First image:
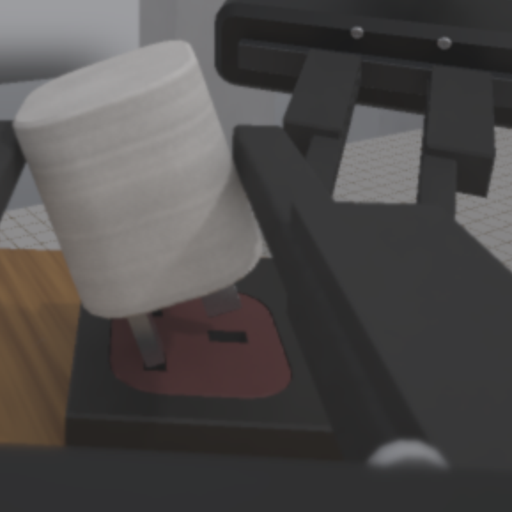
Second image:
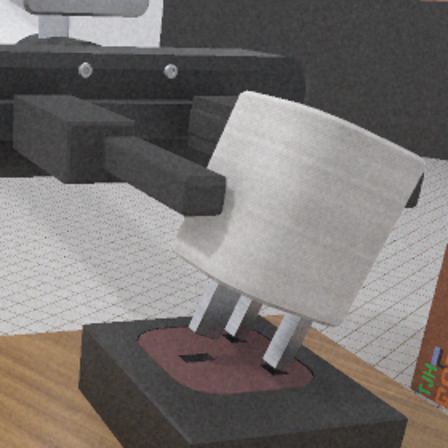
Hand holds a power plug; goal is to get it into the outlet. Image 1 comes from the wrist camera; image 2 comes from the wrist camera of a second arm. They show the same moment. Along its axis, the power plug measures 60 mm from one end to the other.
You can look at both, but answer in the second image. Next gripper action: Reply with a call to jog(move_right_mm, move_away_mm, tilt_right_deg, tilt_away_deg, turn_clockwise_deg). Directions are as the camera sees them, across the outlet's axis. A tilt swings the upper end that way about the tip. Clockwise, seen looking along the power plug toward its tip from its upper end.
jog(-0.3, -0.2, -17, -11, 0)
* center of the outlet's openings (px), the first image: (194, 335)
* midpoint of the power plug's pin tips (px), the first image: (193, 319)
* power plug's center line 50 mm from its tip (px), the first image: (119, 120)
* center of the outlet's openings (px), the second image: (222, 355)
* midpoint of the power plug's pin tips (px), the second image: (225, 342)
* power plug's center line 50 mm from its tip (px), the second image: (312, 165)
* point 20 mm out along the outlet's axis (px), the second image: (232, 285)
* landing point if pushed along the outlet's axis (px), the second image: (223, 355)
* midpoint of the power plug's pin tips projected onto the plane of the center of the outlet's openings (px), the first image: (193, 335)
